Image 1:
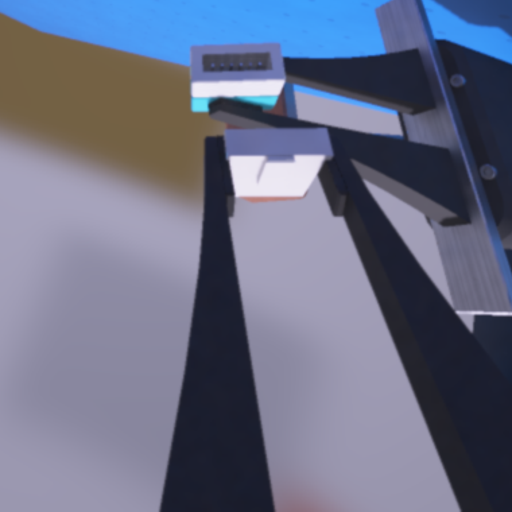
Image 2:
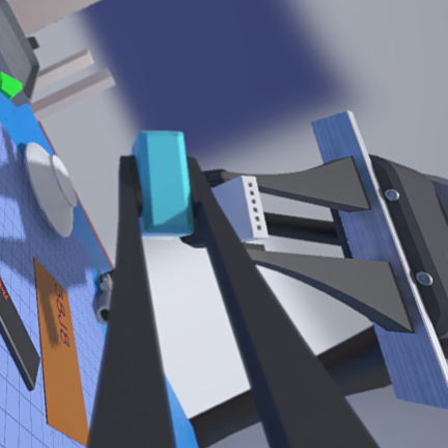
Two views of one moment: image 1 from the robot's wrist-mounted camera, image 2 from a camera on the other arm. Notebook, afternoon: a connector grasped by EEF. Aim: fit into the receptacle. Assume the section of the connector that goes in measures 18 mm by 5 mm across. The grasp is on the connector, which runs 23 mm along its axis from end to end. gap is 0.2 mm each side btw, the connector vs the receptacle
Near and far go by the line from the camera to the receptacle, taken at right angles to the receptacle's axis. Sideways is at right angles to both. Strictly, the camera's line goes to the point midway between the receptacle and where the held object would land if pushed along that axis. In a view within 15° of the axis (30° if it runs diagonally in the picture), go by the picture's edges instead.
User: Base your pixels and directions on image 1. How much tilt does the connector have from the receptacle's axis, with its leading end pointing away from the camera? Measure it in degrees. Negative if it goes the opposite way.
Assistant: -9.6
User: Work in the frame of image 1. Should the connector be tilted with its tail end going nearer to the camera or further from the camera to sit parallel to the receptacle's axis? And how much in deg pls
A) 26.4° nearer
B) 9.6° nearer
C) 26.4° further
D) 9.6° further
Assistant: B
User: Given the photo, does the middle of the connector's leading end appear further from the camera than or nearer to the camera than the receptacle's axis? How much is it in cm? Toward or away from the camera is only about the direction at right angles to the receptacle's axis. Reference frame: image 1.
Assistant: nearer, 2.95 cm
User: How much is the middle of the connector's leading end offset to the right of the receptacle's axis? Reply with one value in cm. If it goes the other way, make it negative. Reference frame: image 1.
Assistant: 1.42
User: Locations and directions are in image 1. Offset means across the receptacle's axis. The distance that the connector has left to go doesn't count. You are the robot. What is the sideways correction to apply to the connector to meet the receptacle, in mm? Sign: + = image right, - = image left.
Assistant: -14.2 mm
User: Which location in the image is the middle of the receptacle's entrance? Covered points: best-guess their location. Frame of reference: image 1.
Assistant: [236, 62]
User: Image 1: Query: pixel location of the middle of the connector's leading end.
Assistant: [260, 185]
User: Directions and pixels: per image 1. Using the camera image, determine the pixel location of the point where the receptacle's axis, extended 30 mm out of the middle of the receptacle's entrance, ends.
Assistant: [248, 2]
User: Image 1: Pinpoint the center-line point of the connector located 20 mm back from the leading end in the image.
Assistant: [275, 148]
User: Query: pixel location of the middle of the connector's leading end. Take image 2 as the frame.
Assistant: [254, 205]
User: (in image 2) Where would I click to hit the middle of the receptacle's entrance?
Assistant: [148, 194]
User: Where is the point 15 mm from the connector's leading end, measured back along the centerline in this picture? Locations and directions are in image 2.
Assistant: [228, 213]
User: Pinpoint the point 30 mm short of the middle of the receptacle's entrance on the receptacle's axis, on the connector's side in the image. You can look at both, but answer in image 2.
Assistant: [134, 208]
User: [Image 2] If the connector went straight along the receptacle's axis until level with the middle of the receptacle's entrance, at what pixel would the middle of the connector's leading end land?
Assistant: [260, 203]
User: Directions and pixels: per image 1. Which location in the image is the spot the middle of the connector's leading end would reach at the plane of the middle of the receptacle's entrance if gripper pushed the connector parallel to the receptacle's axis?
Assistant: [258, 188]
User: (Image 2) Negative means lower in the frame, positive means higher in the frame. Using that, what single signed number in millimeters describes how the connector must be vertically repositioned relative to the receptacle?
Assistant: +15.7 mm
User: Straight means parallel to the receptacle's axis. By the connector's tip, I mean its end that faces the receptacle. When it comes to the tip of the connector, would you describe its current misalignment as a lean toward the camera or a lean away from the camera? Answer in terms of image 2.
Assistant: Away
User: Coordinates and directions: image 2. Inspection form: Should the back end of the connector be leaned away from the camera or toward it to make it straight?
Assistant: The back end should be leaned 9.6° away from the camera.
